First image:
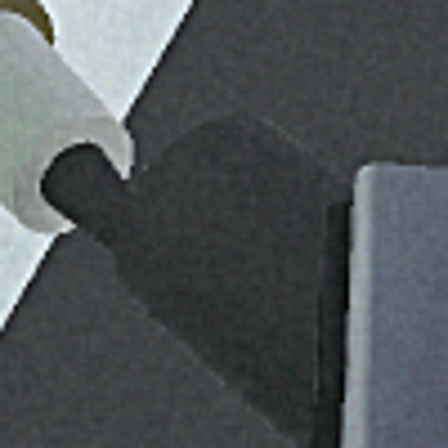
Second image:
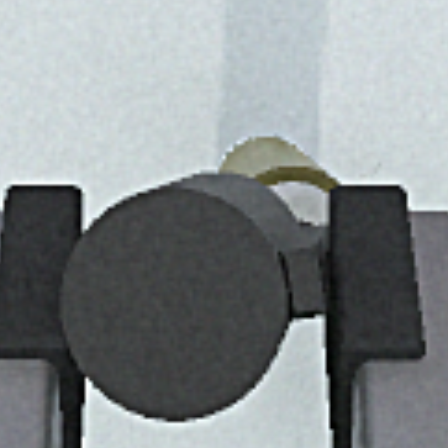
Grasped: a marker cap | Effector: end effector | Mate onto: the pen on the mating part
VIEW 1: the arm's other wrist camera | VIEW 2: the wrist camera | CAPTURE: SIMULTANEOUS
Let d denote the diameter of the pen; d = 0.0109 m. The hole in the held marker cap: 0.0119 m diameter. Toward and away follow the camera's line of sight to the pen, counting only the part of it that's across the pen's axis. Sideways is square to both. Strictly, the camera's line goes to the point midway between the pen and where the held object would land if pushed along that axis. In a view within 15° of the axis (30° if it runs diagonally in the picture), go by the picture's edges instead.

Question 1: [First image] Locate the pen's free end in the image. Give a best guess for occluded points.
(143, 247)
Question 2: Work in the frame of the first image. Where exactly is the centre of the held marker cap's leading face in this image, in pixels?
(206, 213)
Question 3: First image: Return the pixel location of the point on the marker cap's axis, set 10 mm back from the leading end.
(296, 289)
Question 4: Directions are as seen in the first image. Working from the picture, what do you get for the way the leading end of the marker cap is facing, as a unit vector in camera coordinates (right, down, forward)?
[-0.60, -0.35, 0.72]
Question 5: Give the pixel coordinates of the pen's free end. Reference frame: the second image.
(304, 260)
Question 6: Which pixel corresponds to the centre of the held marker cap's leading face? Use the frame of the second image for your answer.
(218, 262)
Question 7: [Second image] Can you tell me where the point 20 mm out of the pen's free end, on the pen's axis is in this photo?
(316, 282)
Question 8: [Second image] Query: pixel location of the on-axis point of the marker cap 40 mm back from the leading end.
(173, 302)
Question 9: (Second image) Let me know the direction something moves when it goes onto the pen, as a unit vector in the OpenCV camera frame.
[0.03, 0.15, 0.99]
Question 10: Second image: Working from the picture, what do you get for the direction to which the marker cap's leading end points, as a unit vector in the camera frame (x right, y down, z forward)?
[0.11, 0.17, 0.98]
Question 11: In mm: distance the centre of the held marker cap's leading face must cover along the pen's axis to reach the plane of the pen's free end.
6.6 mm
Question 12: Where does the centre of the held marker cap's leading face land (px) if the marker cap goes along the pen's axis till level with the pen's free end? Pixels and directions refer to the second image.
(218, 255)
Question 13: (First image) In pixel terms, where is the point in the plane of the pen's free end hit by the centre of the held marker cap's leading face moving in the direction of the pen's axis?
(152, 159)
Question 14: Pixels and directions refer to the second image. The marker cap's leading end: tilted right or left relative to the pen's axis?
right
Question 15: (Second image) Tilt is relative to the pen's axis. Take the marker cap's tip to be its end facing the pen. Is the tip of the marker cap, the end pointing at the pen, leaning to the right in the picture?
Yes
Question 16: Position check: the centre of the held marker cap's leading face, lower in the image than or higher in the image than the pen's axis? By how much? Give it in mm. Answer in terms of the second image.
higher, 0.4 mm
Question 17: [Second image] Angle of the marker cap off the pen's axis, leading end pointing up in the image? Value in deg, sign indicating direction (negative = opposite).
-1.0
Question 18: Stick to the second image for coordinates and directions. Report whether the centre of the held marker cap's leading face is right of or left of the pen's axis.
left
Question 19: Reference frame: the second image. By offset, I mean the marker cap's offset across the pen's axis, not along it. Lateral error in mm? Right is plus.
-7.4 mm
